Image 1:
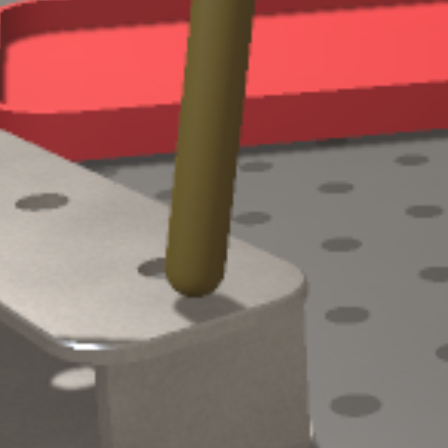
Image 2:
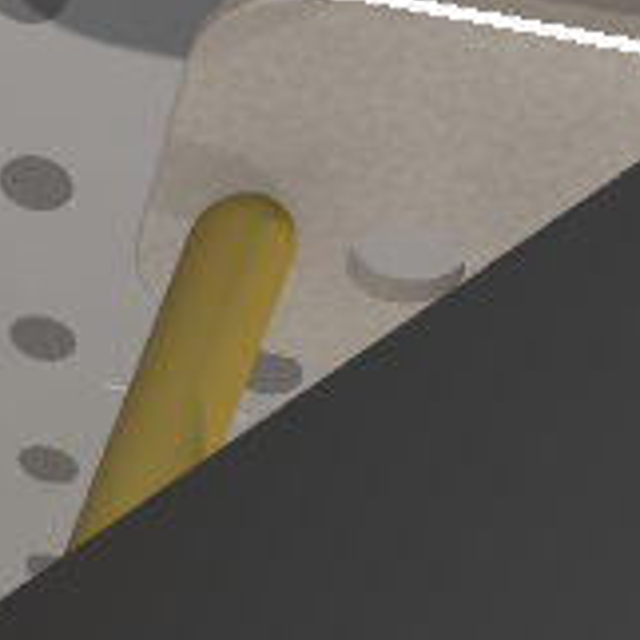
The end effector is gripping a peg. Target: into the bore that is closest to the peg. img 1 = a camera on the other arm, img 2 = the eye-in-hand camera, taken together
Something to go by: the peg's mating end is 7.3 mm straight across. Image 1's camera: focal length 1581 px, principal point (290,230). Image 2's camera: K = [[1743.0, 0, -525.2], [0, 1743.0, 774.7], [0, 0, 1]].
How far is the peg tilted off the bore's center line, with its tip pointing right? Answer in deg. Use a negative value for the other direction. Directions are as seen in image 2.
+1
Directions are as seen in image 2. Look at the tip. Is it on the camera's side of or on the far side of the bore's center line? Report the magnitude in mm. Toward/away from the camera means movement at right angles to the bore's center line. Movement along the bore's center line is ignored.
4 mm to the camera's side
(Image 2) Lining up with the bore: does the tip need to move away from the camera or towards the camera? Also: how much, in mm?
4 mm away
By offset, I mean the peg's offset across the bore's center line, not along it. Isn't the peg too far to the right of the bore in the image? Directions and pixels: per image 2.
No
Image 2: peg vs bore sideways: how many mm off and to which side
11 mm, left
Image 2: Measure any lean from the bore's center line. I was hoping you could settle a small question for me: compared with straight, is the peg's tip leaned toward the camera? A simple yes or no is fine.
Yes
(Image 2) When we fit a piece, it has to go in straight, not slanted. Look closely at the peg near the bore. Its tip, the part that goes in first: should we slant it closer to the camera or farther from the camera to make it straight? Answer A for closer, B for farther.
B
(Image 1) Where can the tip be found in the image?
(192,295)
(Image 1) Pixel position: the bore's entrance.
(167,267)
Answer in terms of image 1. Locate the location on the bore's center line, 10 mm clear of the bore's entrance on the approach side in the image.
(162,192)
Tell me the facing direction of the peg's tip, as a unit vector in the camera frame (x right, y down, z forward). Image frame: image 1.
[-0.12, 0.96, 0.24]
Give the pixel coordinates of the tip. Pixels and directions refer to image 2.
(257,202)
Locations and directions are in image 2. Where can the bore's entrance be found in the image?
(403,266)
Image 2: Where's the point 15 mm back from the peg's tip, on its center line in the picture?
(186,387)
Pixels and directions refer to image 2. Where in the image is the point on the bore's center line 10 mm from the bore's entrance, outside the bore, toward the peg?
(367,375)
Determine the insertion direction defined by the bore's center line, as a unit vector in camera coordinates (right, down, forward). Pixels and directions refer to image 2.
[0.42, -0.85, 0.31]
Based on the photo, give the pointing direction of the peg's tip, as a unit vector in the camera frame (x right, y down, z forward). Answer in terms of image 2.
[0.39, -0.91, 0.13]
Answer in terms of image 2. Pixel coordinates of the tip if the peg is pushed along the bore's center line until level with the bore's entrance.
(258,199)
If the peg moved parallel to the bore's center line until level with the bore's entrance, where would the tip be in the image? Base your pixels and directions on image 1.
(192,298)
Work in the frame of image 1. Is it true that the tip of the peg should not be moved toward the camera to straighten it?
Yes
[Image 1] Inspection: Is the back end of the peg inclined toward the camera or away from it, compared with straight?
The back end is inclined 5° away from the camera.
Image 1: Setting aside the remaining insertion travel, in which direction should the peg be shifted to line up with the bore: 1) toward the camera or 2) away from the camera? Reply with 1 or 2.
2
